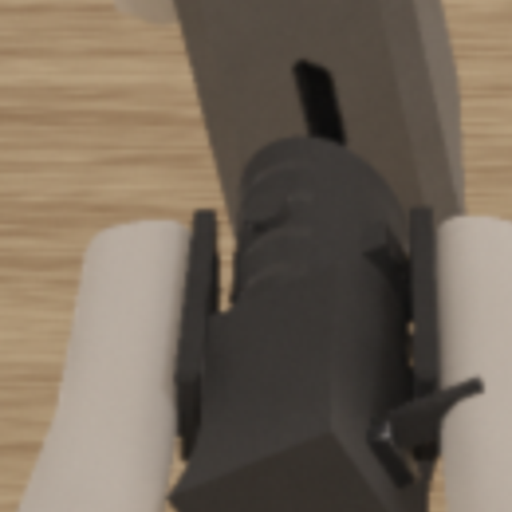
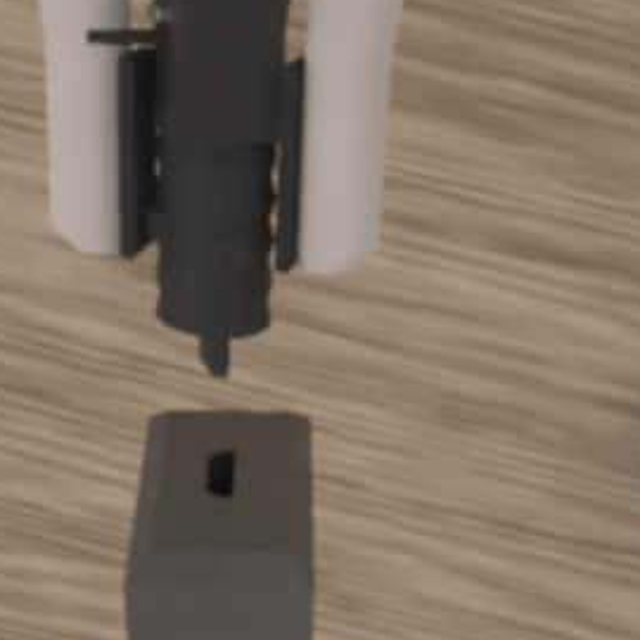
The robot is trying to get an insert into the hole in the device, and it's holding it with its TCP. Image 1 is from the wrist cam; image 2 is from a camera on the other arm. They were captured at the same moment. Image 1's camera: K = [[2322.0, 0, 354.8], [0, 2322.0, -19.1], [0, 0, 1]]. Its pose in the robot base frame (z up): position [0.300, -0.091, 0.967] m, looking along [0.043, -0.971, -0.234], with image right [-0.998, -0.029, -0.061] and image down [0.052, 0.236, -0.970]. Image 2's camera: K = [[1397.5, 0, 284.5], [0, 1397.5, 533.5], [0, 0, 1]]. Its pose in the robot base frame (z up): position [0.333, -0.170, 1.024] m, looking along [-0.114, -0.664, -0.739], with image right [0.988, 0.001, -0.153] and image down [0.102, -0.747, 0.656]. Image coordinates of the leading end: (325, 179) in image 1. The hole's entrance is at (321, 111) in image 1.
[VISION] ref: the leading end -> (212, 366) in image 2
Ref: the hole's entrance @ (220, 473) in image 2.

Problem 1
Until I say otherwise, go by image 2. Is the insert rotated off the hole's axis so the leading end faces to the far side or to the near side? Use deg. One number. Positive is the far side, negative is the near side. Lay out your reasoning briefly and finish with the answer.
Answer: If it were straight, the insert would be seen about 60° from end-on
It's seen about 71° from end-on
Its rear end leans 71 - 60 = 11° to the far side, so its leading end points to the near side
So: -11

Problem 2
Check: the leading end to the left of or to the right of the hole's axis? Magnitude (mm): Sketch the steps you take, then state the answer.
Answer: Leading end at (212, 366), hole at (220, 473)
Gap along the axis ≈ 12.0 mm
Pushed straight in, it lands at (214, 470)
Its miss has a component of 6.1 px left
Scale that way ≈ 9.98 px/mm
Offset = 6.1 / 9.98 = 0.6 mm
So: 0.6 mm left

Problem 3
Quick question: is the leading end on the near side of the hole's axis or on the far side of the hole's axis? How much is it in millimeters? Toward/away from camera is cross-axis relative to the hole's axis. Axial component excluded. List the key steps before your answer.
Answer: Image 2: leading end at (212, 366), hole at (220, 473)
Image 1: leading end at (325, 179), hole at (321, 111)
Let g be the gap along the axis, d the offset away from image 2's camera, and s the offset to the right in image 2
s ≈ -0.6 mm
In image 2 it looks 10.2 mm out along the axis: 0.83 g + 0.56 d = 10.2
In image 1 it looks 4.8 mm out along the axis: 0.37 g + 0.87 d + 0.33 s = 4.8
Solving: g = 11.8 mm, d = 0.7 mm
So: 0.7 mm to the far side

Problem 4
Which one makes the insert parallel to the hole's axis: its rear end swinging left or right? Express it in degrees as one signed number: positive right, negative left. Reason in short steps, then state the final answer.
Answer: Leading end at (212, 366)
30 mm back along its center line: (217, 34)
If it were straight, that would be at (206, 49)
The difference has a component of 11.7 px right
At about 11.88 px/mm, that's 11.7 / 11.88 = 1.0 mm
Its rear end leans asin(1.0 / 30) = 2° that way, so its leading end points left
So: -2

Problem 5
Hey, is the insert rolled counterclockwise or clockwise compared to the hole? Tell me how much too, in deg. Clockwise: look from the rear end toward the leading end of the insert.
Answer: 16° counterclockwise
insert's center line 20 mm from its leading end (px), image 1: (319, 359)
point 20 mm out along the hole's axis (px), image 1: (310, 222)
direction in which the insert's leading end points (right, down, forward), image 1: [0.01, -0.49, 0.87]
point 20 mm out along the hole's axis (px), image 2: (217, 292)
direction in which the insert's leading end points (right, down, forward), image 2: [-0.04, 0.90, 0.44]
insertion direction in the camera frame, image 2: [-0.01, 0.80, 0.60]
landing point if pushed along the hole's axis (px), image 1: (331, 116)

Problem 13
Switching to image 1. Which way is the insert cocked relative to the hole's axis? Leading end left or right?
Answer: left

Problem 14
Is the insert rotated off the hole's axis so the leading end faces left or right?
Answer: left
